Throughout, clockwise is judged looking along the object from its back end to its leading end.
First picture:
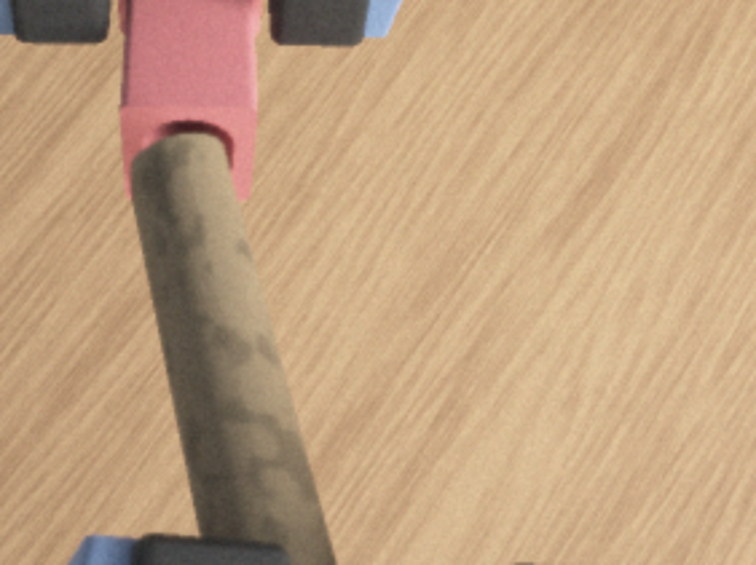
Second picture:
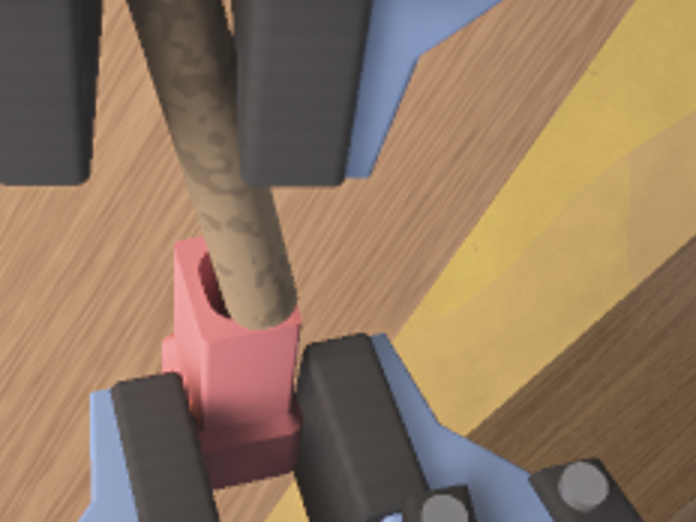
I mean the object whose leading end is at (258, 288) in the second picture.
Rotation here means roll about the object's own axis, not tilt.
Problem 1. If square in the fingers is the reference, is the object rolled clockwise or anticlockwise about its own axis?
Anticlockwise
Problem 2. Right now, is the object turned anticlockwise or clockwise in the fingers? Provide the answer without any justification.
Anticlockwise
